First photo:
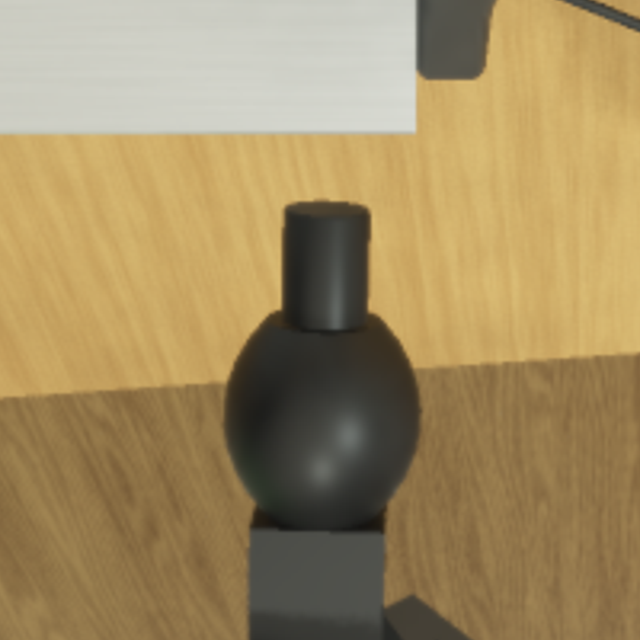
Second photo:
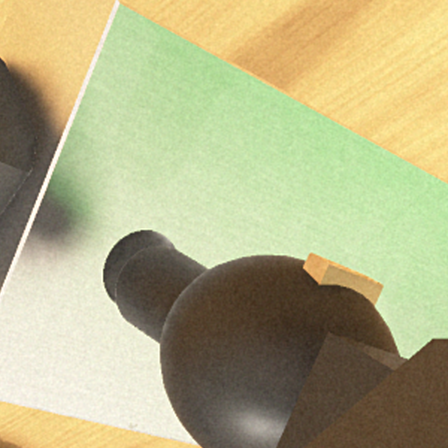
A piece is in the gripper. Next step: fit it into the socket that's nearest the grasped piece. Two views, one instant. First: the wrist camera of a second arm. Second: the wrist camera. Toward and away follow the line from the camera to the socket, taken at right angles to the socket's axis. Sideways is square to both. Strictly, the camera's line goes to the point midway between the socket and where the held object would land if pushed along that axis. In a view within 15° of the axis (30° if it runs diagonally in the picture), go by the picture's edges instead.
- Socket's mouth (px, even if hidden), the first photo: (273, 107)
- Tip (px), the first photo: (327, 208)
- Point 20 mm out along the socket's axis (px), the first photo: (277, 339)
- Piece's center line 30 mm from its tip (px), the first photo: (319, 541)
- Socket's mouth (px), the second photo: (142, 271)
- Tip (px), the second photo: (153, 286)
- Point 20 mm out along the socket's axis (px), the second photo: (266, 349)
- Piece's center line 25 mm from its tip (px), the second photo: (335, 404)
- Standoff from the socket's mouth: 8.6 mm
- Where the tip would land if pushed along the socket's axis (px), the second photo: (102, 254)
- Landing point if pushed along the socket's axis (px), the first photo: (325, 106)

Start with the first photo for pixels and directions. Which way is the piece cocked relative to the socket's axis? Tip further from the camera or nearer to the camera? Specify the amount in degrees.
Further, 0.5 deg

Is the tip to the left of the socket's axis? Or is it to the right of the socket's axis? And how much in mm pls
Right, 4.4 mm
